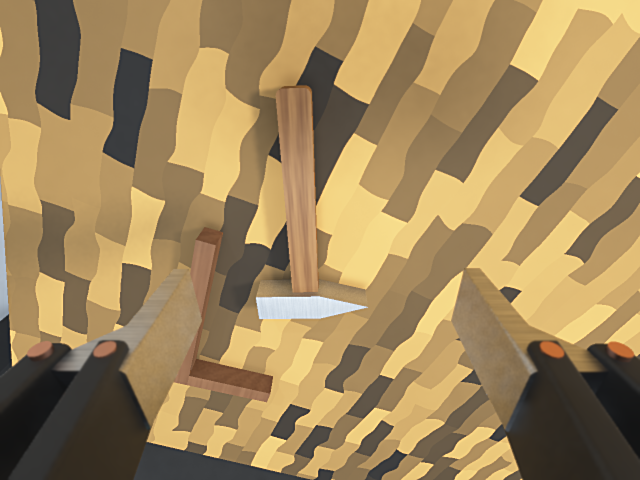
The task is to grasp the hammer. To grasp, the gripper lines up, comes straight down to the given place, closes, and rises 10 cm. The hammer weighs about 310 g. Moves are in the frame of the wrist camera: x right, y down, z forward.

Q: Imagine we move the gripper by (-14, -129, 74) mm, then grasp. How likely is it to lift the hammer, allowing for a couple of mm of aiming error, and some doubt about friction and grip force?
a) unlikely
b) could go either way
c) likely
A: a
